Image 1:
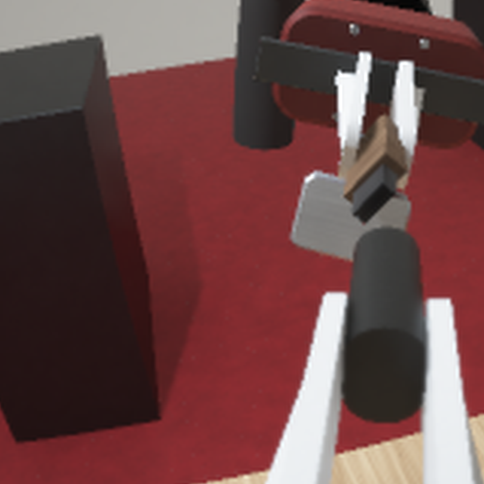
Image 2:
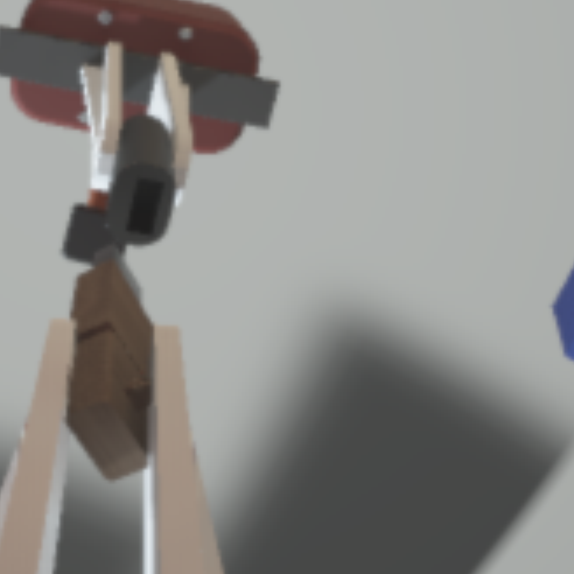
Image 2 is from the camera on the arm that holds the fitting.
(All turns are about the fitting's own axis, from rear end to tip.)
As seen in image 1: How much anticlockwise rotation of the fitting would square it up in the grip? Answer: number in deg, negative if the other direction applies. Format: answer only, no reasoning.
31
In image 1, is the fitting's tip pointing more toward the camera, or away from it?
toward
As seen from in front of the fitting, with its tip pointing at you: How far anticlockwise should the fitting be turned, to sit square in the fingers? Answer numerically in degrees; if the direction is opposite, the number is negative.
31
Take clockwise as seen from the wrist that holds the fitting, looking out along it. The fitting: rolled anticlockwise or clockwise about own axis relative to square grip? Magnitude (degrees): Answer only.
31° anticlockwise
